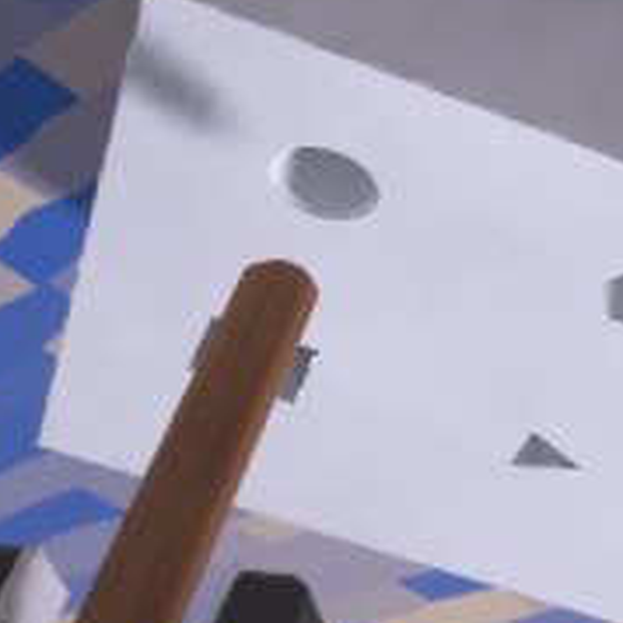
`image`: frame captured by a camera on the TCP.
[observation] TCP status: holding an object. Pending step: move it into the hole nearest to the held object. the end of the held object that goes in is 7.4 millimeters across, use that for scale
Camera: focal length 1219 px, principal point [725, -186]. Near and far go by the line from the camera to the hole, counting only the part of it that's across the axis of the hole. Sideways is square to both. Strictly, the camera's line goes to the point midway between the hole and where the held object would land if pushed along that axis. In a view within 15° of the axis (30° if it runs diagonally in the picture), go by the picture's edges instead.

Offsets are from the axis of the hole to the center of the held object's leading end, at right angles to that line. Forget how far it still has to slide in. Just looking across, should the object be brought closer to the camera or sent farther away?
closer
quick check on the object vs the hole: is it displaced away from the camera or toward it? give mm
away from the camera, 3 mm
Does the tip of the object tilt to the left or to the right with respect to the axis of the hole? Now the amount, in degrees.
0.0°
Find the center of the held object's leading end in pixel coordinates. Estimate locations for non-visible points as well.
[285, 275]
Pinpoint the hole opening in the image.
[324, 184]
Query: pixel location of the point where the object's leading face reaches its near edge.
[291, 261]
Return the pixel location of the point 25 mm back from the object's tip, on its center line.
[158, 556]
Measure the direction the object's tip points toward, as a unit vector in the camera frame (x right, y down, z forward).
[0.09, -0.56, 0.82]
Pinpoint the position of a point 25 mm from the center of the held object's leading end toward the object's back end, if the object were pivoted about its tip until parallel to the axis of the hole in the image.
[158, 556]
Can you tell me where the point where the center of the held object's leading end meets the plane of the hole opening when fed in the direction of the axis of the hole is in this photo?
[317, 204]
